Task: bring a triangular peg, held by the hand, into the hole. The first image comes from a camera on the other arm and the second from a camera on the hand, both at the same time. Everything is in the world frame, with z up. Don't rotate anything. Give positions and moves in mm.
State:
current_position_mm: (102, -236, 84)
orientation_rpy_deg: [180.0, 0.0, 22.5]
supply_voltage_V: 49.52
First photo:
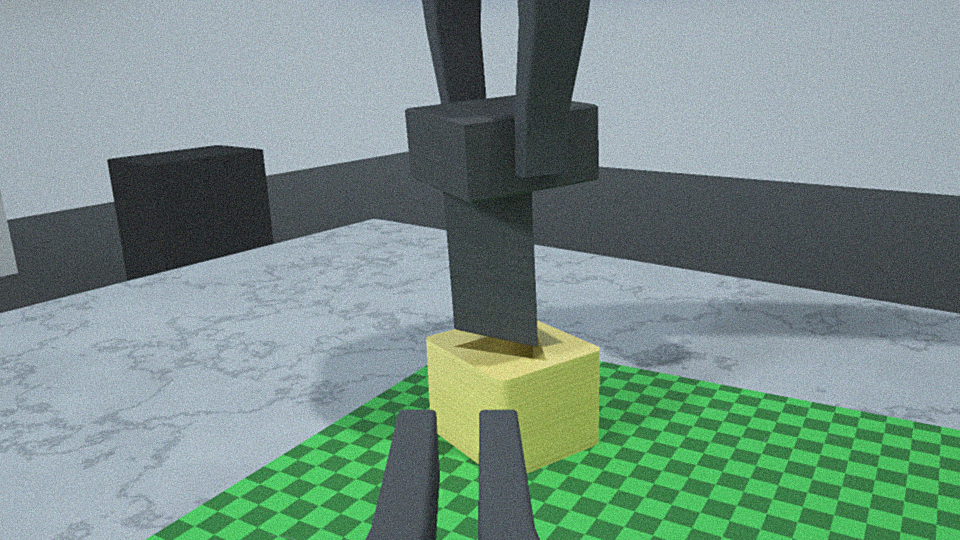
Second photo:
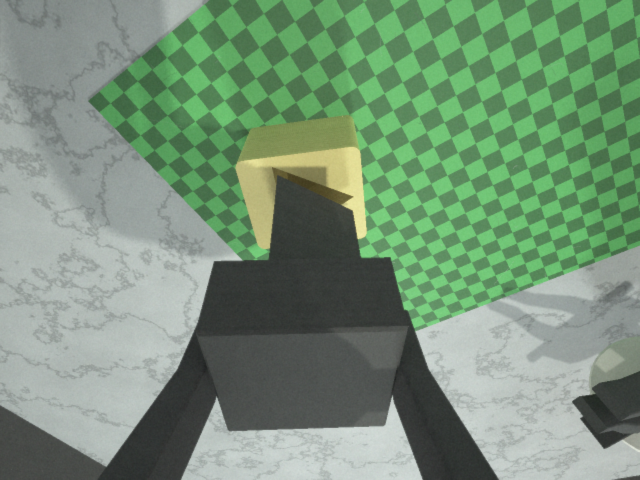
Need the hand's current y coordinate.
-236
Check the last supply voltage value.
49.52 V
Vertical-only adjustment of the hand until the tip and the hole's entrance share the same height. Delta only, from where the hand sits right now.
(0, 0, -7)
